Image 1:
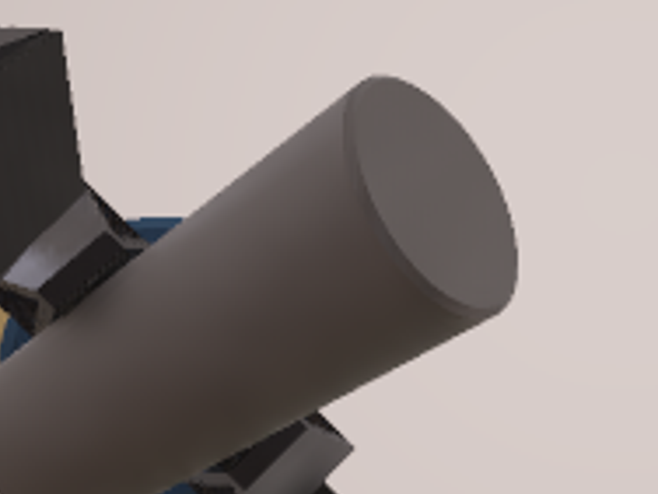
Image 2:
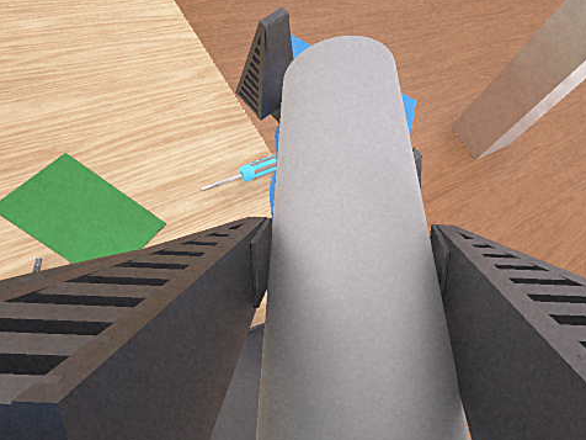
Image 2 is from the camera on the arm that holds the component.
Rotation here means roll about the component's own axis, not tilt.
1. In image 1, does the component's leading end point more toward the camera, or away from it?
toward

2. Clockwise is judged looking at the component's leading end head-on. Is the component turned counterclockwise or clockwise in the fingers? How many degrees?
clockwise, 18 degrees

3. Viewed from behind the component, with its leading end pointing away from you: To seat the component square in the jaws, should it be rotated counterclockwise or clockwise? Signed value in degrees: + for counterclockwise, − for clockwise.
-18

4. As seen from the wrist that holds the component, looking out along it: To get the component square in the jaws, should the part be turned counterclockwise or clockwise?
clockwise
